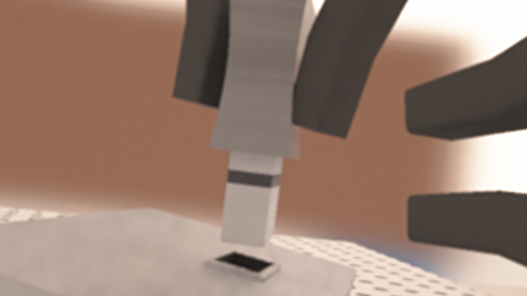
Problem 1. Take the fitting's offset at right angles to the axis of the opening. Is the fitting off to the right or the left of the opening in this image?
The left
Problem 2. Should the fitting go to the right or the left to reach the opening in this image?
The right
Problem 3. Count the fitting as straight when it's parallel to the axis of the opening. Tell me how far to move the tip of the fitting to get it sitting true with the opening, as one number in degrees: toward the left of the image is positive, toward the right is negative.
8°
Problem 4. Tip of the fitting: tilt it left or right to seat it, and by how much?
Left by 8°
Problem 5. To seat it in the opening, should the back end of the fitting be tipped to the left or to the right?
right
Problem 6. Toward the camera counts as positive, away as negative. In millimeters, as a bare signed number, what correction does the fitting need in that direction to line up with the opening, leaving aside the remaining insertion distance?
-3
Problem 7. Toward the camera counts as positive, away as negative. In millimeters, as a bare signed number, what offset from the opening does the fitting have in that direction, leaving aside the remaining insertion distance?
3
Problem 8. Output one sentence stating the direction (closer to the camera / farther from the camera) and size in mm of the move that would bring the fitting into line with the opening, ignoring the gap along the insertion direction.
Move it 3 mm farther from the camera.
